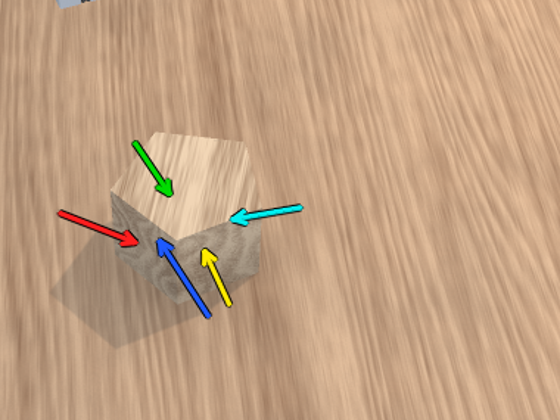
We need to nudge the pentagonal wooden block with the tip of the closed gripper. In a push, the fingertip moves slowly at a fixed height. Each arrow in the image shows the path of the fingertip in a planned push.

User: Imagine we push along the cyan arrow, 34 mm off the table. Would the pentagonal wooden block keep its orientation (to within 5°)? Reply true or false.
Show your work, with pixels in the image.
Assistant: The push goes from (300, 207) to (233, 219).
In the image, it goes mostly left.
The center of mass is at (190, 214). Projected to the push's height, it's at (190, 195).
The push's line passes below the center of mass.
Pushing left, below the center of mass, turns it clockwise.
Answer: false
